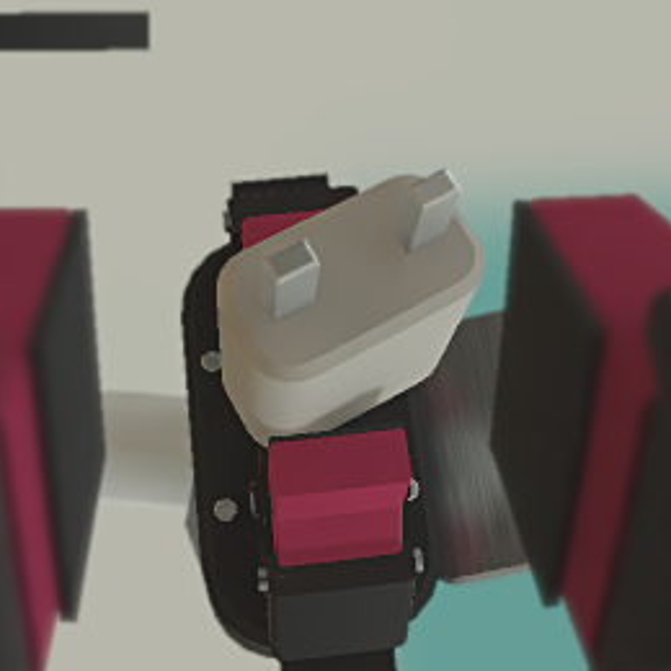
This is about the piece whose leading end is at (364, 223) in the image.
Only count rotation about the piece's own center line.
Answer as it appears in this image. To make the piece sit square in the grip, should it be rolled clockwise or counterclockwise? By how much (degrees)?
22 degrees clockwise
